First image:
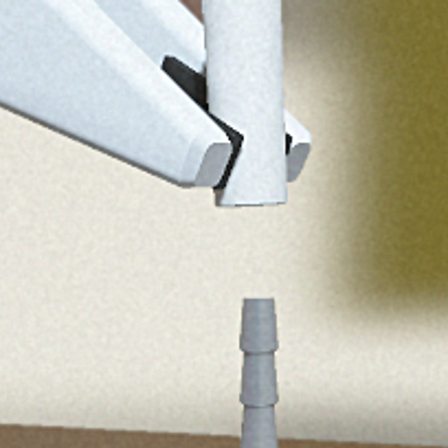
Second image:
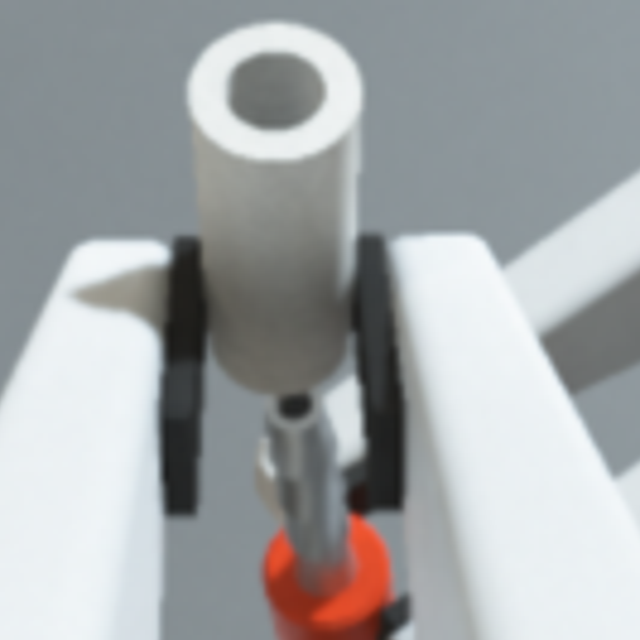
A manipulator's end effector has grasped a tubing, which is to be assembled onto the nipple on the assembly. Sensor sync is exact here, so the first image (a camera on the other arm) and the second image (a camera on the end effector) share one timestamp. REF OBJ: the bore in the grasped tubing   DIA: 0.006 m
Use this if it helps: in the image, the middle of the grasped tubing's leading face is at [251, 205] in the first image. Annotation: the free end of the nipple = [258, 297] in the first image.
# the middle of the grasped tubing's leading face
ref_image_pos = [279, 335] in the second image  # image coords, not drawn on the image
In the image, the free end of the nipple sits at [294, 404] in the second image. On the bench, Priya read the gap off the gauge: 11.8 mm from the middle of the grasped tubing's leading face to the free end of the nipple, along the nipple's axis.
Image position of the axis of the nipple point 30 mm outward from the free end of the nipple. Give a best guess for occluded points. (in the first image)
[258, 51]

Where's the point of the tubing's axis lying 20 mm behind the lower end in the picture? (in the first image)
[242, 34]

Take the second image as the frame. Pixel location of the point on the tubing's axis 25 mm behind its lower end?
[275, 112]

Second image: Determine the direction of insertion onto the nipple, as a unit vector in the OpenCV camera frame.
[0.09, 0.57, 0.82]

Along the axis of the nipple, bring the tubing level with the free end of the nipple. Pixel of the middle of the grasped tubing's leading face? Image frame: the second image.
[295, 417]

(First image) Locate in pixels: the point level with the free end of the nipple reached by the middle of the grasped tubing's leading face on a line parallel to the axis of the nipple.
[251, 297]

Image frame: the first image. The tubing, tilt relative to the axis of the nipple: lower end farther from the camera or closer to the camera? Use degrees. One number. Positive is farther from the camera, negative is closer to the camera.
+4

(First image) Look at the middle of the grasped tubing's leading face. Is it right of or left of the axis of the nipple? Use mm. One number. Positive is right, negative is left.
-1.0

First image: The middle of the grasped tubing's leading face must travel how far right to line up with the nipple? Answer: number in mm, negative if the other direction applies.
+1.0

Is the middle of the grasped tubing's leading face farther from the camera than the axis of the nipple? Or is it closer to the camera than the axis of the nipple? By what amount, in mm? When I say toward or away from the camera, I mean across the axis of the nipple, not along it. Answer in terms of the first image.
Farther, 0.6 mm
